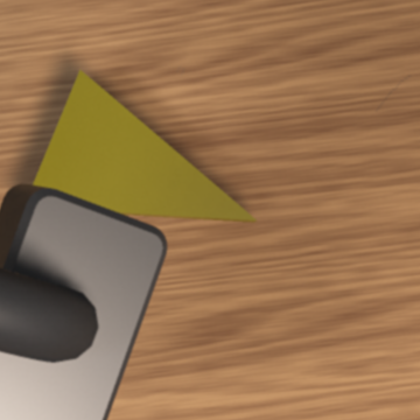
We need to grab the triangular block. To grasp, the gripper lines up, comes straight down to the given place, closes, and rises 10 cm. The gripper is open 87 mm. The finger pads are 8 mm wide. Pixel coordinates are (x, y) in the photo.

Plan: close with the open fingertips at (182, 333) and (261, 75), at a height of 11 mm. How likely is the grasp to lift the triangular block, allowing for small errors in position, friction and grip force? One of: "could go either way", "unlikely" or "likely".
likely
